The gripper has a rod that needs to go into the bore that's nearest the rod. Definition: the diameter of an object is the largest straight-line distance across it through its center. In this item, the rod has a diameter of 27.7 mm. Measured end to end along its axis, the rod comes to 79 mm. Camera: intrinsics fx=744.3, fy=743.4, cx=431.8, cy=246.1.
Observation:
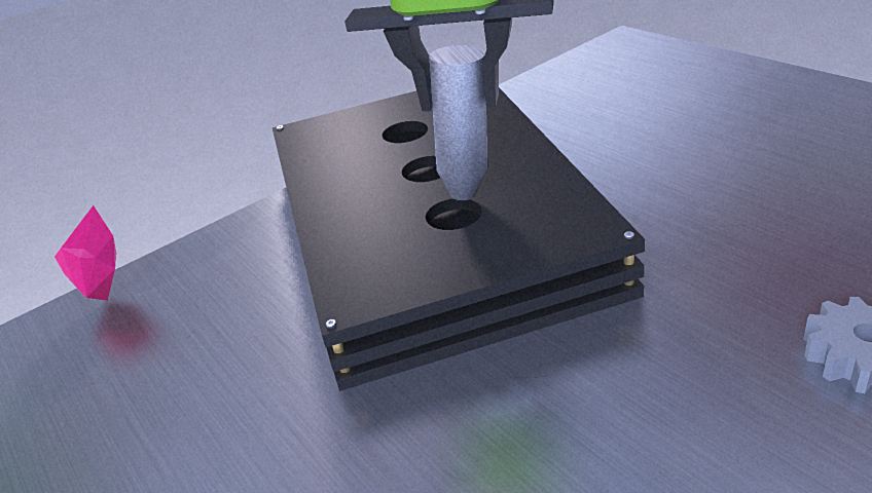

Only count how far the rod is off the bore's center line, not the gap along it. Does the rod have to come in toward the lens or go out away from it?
in
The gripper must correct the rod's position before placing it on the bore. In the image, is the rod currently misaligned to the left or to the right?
To the right
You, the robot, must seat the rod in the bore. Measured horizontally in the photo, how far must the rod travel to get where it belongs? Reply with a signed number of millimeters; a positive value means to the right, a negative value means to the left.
-7 mm
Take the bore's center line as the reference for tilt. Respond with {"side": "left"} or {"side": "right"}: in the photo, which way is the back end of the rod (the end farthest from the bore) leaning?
{"side": "right"}
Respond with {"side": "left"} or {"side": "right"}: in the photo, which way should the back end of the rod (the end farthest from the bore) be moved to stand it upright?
{"side": "left"}
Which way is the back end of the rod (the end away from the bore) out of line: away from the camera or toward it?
Away from the camera
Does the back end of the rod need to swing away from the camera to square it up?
No
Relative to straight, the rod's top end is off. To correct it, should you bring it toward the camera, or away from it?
toward
